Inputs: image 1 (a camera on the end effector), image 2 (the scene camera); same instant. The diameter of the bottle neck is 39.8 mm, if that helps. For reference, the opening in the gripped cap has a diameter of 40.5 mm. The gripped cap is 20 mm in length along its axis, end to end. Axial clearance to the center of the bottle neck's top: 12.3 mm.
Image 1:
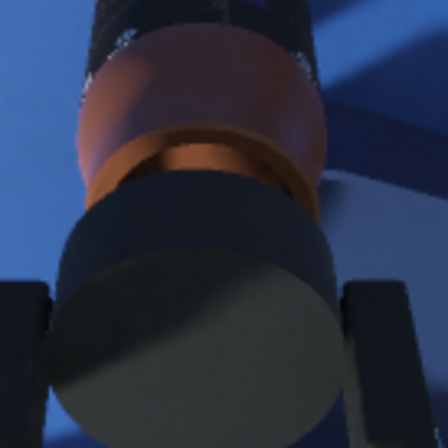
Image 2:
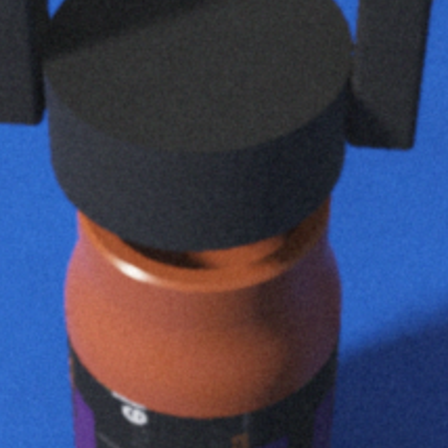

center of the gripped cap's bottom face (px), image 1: (196, 284)
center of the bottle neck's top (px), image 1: (202, 226)
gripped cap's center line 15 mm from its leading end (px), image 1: (196, 346)
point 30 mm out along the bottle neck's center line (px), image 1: (202, 349)
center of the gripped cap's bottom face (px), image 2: (197, 145)
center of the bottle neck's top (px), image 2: (203, 192)
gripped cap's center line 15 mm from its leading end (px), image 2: (197, 70)
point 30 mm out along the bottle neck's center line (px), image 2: (204, 47)
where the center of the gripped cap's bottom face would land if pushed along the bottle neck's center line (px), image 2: (197, 202)
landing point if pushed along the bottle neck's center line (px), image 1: (197, 237)
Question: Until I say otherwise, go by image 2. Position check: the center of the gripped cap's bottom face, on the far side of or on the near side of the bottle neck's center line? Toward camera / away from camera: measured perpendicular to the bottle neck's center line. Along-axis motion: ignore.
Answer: near side
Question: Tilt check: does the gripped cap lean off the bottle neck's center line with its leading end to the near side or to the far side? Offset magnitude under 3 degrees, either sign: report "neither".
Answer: neither
